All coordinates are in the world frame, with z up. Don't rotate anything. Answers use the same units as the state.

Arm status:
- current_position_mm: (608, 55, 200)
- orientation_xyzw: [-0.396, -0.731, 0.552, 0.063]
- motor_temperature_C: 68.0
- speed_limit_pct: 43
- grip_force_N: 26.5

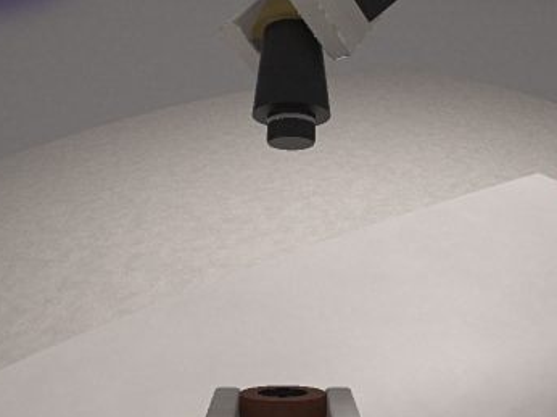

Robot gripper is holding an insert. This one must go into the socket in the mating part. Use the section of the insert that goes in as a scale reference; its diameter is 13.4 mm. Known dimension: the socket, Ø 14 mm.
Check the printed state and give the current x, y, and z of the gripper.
(608, 55, 200)
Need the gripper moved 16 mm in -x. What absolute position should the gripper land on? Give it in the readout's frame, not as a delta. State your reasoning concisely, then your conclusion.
Now at (608, 55, 200)
Move by (-16, 0, 0)
x: 608 - 16 = 592
y: 55 + 0 = 55
z: 200 + 0 = 200
Final answer: (592, 55, 200)
